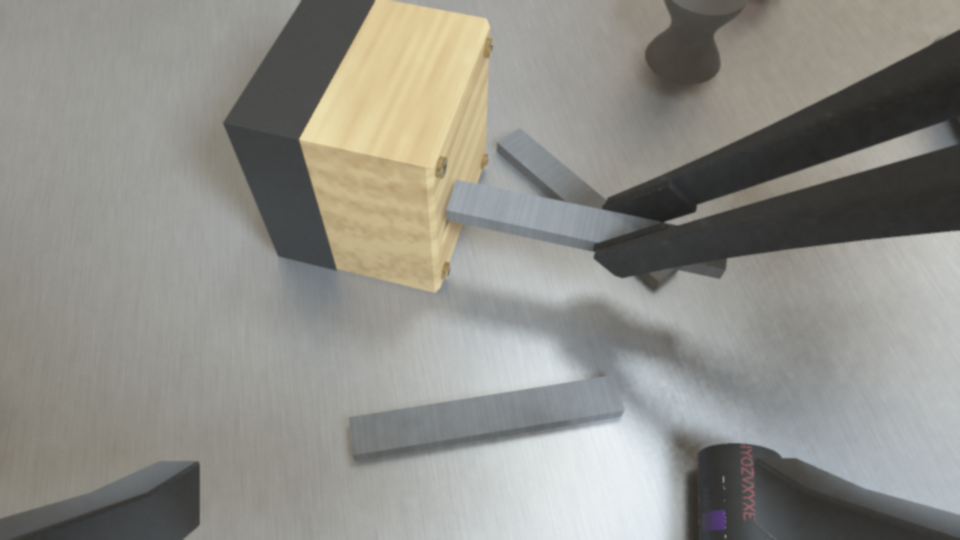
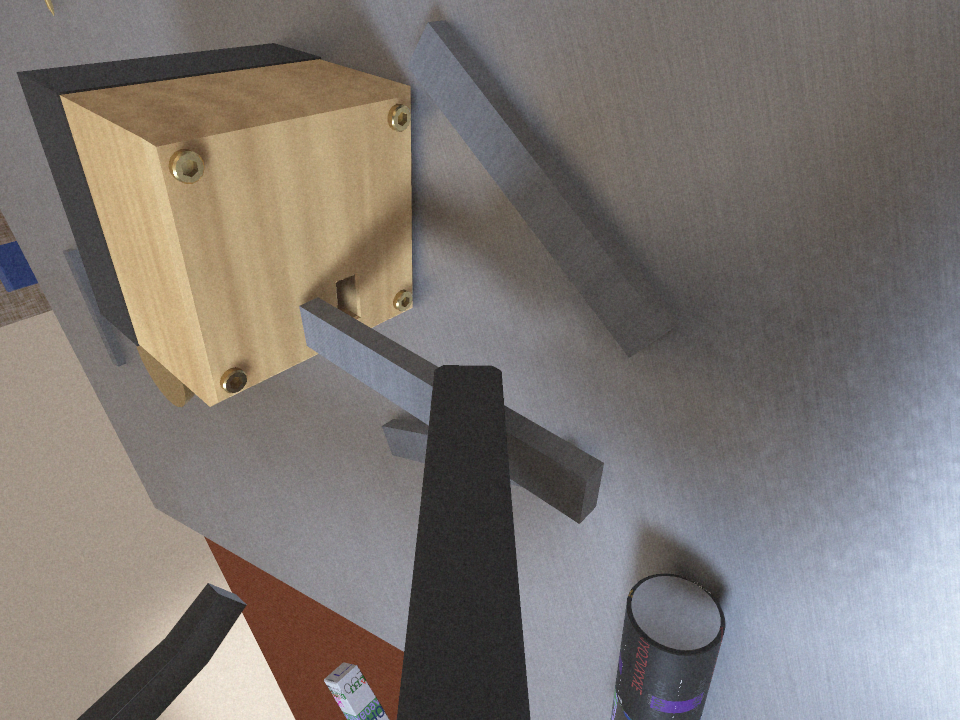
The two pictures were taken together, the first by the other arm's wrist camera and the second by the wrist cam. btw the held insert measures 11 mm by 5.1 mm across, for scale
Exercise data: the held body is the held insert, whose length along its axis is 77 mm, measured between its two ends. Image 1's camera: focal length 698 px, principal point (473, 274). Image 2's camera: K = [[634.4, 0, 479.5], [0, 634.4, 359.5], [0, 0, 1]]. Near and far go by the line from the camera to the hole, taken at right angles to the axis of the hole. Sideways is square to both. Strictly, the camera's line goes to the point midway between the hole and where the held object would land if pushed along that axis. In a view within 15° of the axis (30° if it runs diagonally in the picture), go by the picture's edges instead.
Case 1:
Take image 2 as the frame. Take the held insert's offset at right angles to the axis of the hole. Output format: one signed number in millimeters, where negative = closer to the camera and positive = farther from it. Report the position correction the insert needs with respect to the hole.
7.6
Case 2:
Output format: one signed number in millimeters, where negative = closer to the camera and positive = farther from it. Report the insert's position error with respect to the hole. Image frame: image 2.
-7.6
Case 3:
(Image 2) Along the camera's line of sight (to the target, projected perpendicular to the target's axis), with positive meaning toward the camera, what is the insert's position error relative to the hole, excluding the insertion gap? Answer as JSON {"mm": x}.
{"mm": 7.6}
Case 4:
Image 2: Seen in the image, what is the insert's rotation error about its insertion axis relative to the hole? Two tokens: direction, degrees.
anticlockwise 3
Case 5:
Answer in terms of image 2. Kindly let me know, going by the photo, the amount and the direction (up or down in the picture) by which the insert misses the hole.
Down, 8.8 mm
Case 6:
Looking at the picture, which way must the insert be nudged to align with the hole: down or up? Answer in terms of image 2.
Up
